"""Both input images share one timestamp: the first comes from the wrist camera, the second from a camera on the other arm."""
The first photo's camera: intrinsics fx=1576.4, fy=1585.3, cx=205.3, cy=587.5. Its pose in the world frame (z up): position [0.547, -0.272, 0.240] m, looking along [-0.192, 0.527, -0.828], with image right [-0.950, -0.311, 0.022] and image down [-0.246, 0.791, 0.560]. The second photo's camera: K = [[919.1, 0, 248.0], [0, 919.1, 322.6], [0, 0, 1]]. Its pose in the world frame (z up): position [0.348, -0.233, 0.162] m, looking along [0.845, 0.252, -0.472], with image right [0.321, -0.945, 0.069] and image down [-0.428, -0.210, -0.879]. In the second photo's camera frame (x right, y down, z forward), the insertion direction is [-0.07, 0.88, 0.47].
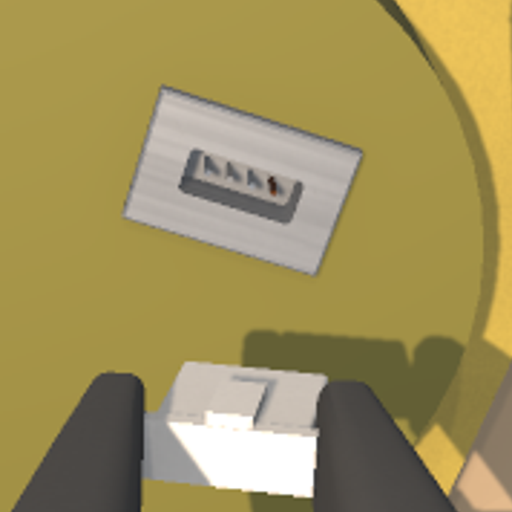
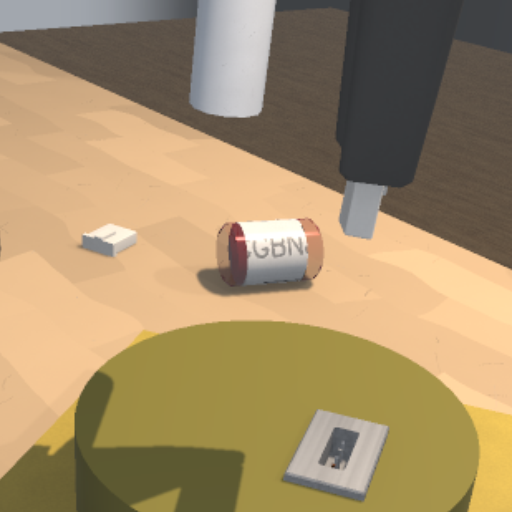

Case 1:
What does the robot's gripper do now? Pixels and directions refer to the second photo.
Tilt the held connector's rear end 5° to the left and 12° nearer to the camera, pivoting on its leading end. Twist it 16° clockwise, as seen from its rear end. Move the held connector 3 mm to the right. Then slide it straight in.
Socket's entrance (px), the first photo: (241, 187)
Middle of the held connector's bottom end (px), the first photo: (254, 392)
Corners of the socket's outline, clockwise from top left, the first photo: (191, 147), (305, 183), (289, 225), (177, 191)
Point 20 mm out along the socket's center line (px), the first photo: (248, 246)
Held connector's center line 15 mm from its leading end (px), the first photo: (231, 447)
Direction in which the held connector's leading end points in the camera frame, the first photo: [0.17, -0.45, 0.87]
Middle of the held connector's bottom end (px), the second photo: (354, 230)
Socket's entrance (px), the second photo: (339, 447)
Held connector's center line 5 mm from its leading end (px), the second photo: (359, 205)
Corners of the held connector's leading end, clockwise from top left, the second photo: (337, 220), (364, 225), (372, 240), (343, 235)
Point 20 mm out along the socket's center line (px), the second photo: (350, 371)
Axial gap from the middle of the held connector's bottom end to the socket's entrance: 52 mm
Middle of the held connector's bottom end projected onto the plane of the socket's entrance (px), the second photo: (325, 445)
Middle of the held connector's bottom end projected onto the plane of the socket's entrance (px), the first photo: (235, 209)
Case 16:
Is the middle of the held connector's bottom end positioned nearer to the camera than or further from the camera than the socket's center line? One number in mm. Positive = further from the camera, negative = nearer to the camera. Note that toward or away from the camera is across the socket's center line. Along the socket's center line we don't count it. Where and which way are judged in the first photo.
3
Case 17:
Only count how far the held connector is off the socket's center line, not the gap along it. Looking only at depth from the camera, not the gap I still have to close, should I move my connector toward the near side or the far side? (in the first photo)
Toward the near side.
